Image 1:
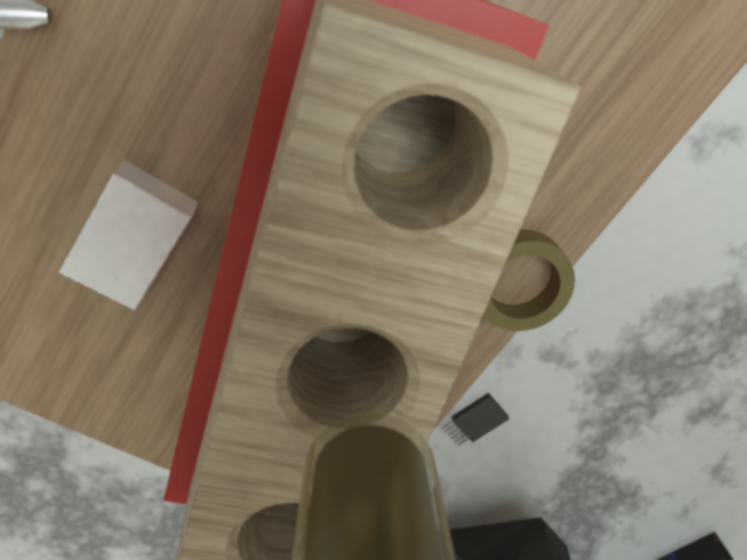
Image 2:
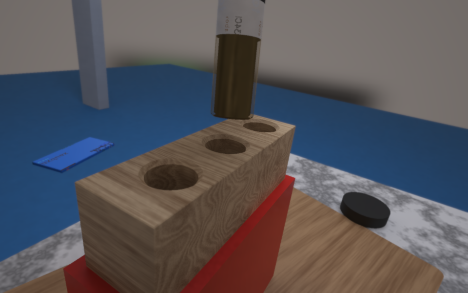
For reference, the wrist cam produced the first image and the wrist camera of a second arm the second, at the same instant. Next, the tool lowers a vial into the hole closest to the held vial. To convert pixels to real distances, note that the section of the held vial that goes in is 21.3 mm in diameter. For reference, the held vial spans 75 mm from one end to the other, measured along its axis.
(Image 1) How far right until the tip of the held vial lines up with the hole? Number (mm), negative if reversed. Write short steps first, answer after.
Leading end at [370, 469], hole at [348, 386]
Gap along the axis ≈ 16.7 mm
Pushed straight in, it lands at [362, 406]
Its miss has a component of 11.9 px right
Scale that way ≈ 5.49 px/mm
Offset = 11.9 / 5.49 = 2.2 mm
Answer: -2.2
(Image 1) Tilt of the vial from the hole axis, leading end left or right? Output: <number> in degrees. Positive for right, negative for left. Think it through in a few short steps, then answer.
Leading end at [370, 469]
10 mm back along its center line: [371, 506]
If it were straight, that would be at [375, 515]
The difference has a component of 3.2 px left
At about 6.72 px/mm, that's 3.2 / 6.72 = 0.5 mm
Its back end leans asin(0.5 / 10) = 3° that way, so its leading end points right
Answer: 3
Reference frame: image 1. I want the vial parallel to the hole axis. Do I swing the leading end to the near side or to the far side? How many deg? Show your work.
If it were straight, the vial would be seen about 42° from end-on
It's seen about 32° from end-on
Its back end leans 42 - 32 = 10° to the near side, so its leading end points to the far side
Answer: 10° to the near side
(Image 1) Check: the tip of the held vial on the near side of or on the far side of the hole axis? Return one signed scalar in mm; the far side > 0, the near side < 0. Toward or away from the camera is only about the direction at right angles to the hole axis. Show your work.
Image 1: leading end at [370, 469], hole at [348, 386]
Image 2: leading end at [231, 116], hole at [226, 143]
Let g be the gap along the axis, d the offset away from image 1's camera, and s the offset to the right in image 1
s ≈ 2.2 mm
In image 1 it looks 13.7 mm out along the axis: 0.58 g + 0.81 d - 0.01 s = 13.7
In image 2 it looks 13.4 mm out along the axis: 0.92 g - 0.39 d - 0.06 s = 13.4
Solving: g = 16.8 mm, d = 4.9 mm
Answer: 4.9
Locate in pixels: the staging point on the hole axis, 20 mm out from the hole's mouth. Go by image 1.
[355, 461]
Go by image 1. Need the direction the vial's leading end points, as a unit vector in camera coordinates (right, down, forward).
[-0.02, -0.29, 0.96]
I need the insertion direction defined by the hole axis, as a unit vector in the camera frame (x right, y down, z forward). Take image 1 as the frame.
[-0.08, -0.45, 0.89]
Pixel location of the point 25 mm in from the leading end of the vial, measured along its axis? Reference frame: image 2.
[236, 64]
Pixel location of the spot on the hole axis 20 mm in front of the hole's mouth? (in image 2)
[229, 107]
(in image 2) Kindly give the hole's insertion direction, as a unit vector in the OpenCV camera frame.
[-0.10, 0.91, 0.39]
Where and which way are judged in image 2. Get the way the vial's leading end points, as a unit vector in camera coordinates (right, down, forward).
[-0.08, 0.97, 0.21]
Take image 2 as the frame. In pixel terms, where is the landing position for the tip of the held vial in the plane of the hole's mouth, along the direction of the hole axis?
[228, 147]
